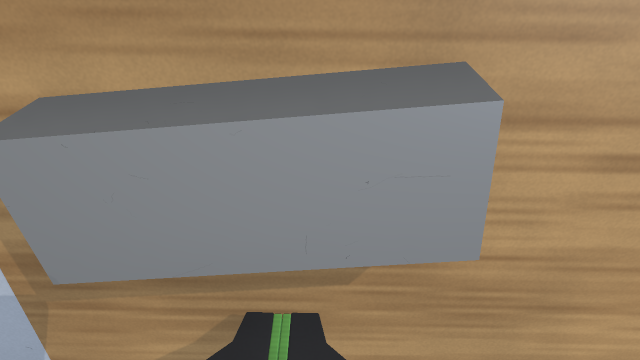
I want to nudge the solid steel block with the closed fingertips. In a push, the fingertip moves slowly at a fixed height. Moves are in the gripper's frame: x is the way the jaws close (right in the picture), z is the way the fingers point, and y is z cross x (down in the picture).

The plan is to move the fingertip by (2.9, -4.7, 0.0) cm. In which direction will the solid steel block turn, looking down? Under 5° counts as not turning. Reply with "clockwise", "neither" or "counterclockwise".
counterclockwise

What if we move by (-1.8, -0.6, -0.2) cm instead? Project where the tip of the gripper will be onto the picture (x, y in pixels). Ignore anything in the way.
(212, 317)

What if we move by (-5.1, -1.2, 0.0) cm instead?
(82, 291)

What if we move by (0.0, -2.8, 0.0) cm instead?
(278, 245)
